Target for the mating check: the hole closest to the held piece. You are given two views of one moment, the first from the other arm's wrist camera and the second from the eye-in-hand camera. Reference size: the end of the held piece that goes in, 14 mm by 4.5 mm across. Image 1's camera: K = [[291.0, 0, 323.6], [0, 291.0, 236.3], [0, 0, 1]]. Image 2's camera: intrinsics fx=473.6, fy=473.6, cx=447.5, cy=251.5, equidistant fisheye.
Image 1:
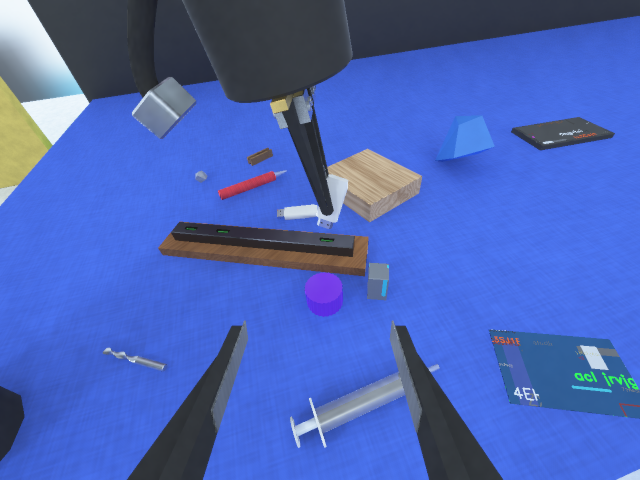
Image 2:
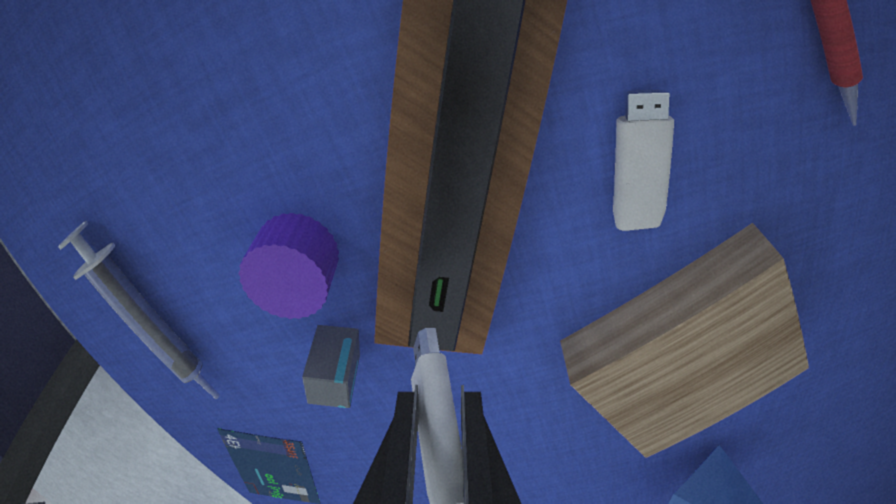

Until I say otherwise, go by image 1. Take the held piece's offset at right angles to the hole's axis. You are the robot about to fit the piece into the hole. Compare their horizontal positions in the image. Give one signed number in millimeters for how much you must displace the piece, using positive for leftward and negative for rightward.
-1.2 mm
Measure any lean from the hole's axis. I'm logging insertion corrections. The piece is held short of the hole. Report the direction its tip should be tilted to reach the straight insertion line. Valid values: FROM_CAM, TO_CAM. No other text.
FROM_CAM
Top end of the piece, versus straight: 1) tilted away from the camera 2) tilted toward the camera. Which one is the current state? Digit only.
1
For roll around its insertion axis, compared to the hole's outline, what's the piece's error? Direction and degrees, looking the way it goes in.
Clockwise 2.9°
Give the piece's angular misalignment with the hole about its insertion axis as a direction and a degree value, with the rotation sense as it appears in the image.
clockwise 2.9 deg
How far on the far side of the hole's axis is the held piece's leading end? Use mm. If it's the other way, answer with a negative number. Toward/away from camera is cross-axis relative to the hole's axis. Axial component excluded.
-3.8
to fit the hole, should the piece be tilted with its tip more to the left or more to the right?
right
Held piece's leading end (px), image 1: x=324, y=226
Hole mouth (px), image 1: x=326, y=239
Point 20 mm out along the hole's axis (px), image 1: x=325, y=224
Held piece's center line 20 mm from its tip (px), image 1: x=329, y=208
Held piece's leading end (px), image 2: x=423, y=339
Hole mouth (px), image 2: x=438, y=294
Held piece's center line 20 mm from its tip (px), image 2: x=432, y=403
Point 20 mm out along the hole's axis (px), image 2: x=436, y=338
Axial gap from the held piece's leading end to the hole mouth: 21.3 mm
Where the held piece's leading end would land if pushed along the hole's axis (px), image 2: x=426, y=292
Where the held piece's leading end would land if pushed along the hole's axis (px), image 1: x=325, y=242
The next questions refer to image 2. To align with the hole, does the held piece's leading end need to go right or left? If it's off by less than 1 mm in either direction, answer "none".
Right
